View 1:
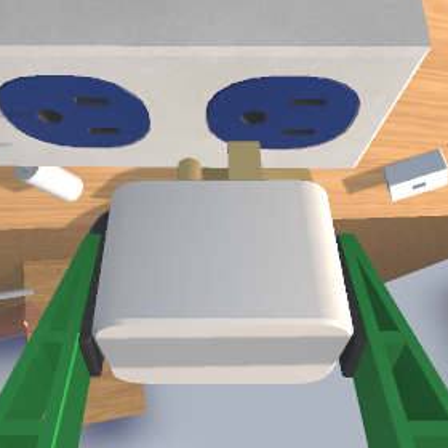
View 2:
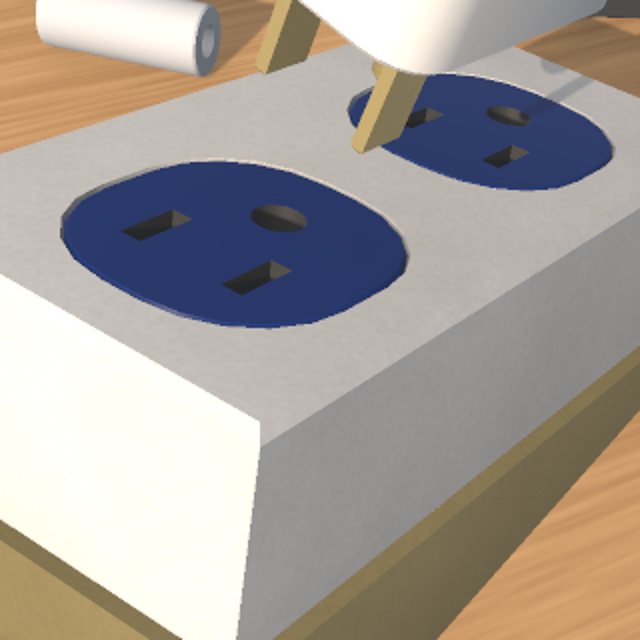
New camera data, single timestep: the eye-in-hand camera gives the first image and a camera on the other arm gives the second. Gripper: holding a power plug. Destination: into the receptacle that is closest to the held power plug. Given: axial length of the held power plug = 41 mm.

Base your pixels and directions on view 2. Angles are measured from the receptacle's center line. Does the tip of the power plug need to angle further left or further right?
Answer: Further right

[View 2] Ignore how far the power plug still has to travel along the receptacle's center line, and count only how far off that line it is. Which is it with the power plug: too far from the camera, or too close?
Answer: Too far from the camera, 10.3 mm.

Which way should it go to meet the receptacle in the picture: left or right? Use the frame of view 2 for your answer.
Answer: Left

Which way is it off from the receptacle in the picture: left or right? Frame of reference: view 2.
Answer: Right

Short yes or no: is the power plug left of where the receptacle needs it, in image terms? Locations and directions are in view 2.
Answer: No

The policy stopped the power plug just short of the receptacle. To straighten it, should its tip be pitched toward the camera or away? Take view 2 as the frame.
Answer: Its tip should be pitched toward the camera.

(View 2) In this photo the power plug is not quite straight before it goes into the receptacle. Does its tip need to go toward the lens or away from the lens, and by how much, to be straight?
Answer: Toward the lens, 10°
